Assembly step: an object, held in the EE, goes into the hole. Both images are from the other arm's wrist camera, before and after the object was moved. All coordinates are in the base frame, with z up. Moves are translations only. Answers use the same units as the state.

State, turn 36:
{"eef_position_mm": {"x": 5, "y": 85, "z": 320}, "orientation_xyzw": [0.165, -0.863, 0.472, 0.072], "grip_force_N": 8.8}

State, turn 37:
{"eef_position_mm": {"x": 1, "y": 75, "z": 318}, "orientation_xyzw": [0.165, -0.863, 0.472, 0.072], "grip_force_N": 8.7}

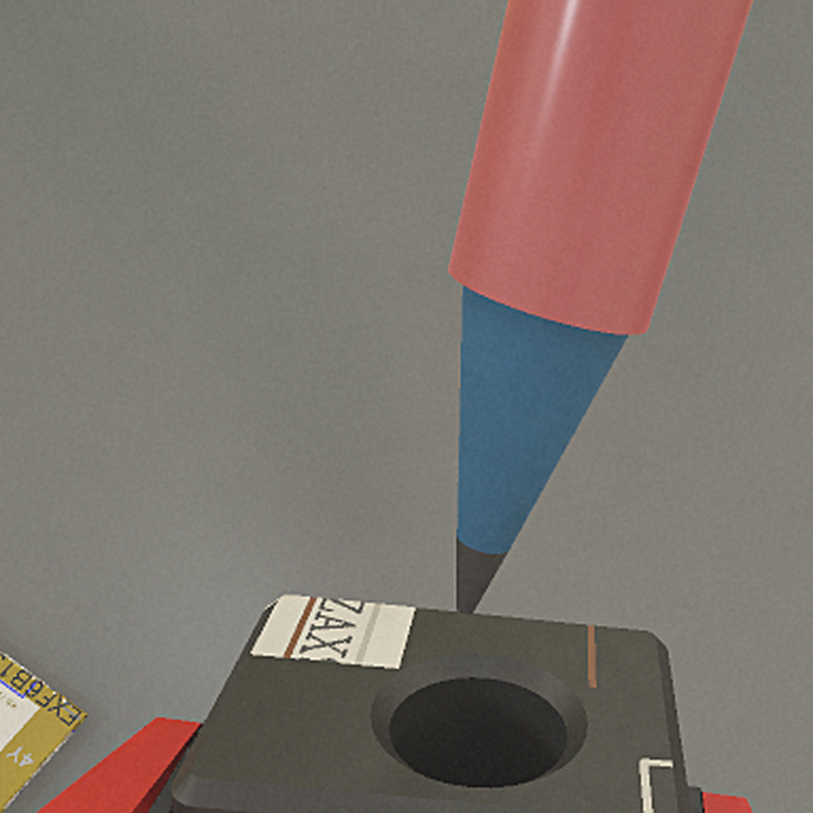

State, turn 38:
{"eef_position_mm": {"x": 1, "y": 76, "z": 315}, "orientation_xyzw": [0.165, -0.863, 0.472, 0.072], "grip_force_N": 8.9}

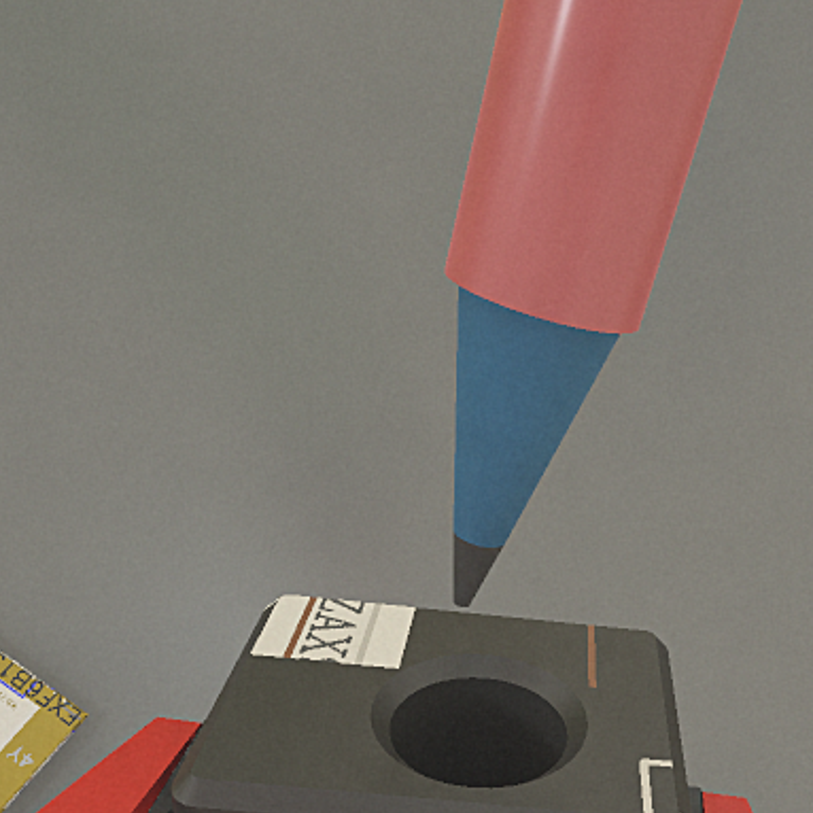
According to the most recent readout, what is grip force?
8.9 N
